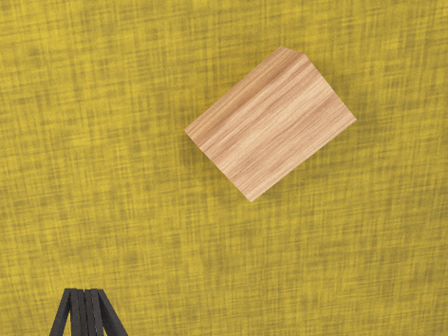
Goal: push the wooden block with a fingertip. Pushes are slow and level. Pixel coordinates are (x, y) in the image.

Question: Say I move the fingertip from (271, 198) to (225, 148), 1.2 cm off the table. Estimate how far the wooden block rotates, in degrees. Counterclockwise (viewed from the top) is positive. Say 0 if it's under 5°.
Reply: -38
